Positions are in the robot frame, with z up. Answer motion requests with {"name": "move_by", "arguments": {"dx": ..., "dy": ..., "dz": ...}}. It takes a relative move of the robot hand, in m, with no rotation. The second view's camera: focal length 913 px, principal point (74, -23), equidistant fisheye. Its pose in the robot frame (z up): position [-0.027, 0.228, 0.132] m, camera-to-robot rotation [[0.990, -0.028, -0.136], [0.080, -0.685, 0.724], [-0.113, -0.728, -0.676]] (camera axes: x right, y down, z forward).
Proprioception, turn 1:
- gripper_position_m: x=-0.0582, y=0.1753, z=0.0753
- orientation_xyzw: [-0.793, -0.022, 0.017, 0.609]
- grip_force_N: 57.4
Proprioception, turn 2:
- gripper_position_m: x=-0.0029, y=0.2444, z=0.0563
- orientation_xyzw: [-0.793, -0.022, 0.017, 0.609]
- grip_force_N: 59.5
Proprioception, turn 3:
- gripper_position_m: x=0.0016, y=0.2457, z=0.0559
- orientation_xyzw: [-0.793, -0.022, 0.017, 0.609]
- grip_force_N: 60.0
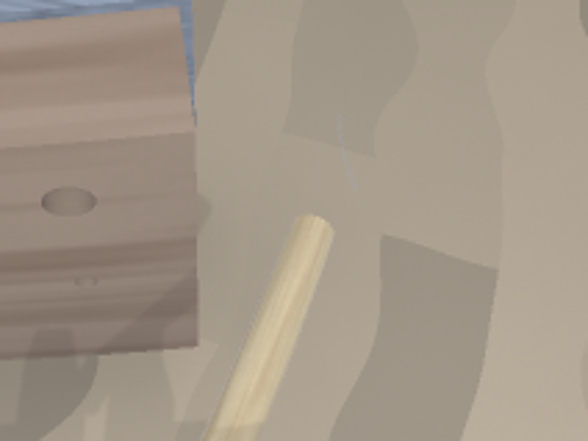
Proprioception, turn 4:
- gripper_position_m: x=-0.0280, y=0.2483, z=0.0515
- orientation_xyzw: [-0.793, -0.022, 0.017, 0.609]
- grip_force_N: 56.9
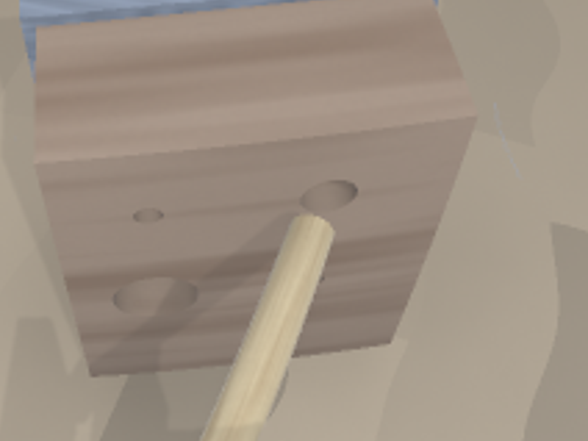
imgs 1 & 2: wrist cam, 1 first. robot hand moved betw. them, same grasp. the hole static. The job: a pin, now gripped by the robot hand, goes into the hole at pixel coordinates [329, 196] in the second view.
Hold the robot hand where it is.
{"name": "move_by", "arguments": {"dx": 0.0000, "dy": 0.0000, "dz": 0.0000}}
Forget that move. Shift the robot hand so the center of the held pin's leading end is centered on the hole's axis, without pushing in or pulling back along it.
{"name": "move_by", "arguments": {"dx": 0.0026, "dy": 0.0003, "dz": -0.0002}}
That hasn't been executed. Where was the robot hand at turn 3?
x=0.0016, y=0.2457, z=0.0559
